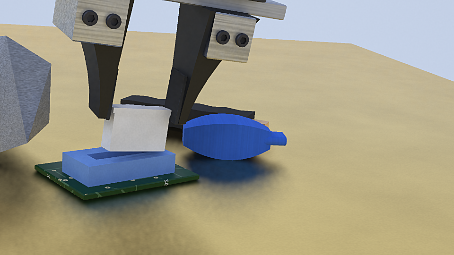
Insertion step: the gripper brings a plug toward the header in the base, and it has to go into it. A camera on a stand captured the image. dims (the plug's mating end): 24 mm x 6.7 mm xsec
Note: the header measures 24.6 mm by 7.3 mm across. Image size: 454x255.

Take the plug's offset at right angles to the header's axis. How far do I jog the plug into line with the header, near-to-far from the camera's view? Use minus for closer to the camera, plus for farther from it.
+2 mm
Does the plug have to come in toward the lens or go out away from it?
out
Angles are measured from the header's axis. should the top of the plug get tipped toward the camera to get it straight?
yes
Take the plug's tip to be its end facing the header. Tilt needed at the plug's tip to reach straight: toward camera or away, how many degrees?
Away, 3.4°
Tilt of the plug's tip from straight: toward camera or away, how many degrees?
Toward, 3.4°
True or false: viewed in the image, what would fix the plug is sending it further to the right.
False
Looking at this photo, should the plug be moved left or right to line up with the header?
It should be moved left.
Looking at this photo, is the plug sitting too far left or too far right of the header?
It's sitting too far right.
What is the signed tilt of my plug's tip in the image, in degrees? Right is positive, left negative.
-5.5°
